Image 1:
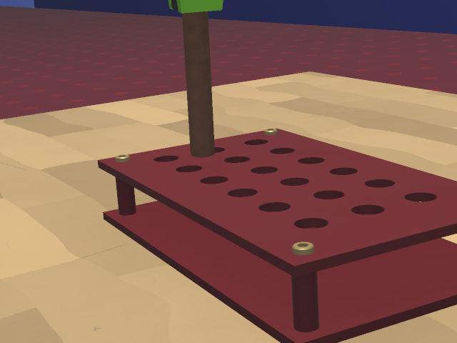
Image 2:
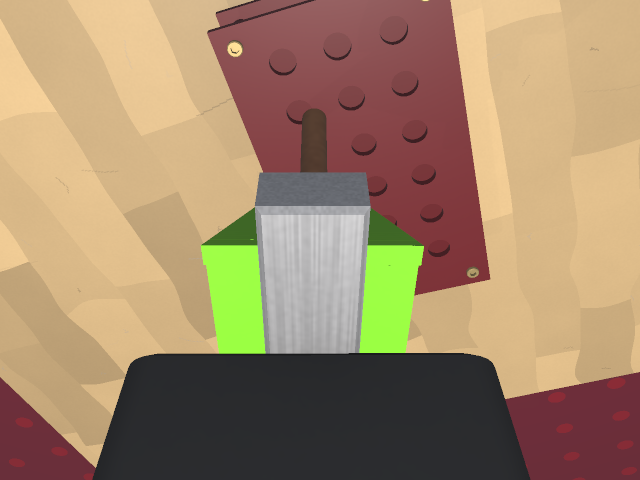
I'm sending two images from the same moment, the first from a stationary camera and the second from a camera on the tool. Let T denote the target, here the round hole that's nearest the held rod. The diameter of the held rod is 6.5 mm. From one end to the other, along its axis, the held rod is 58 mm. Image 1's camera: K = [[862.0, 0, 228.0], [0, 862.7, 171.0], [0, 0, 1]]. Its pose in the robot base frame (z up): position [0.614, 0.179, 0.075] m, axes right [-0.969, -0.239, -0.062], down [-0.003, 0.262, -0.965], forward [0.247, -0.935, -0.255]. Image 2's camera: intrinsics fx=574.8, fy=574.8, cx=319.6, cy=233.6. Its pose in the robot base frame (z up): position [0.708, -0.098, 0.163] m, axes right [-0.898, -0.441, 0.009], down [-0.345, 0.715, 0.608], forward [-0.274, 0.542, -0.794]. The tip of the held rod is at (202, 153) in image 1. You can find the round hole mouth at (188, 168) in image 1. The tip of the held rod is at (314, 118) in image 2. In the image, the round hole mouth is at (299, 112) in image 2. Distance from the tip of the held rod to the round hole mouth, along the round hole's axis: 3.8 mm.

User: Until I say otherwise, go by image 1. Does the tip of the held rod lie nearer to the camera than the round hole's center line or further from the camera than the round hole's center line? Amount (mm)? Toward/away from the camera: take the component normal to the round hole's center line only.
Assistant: 0.6 mm further
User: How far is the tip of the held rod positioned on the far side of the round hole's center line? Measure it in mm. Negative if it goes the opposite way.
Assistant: +0.6
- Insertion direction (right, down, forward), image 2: [-0.01, -0.61, 0.79]
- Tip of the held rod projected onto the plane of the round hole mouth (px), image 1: (203, 167)
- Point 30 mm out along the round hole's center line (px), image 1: (180, 56)
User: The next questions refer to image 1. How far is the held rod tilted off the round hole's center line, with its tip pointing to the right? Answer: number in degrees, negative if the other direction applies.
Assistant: -1
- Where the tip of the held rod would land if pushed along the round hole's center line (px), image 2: (314, 112)
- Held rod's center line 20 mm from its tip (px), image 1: (198, 80)
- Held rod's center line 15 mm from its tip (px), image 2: (313, 152)
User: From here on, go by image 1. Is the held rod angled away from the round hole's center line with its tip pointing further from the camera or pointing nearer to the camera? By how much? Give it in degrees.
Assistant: 7° further
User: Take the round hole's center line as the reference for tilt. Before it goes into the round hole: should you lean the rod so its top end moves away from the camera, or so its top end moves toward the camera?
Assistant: away
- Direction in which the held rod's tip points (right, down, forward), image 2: [0.00, -0.70, 0.71]
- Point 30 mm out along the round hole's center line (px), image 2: (297, 169)
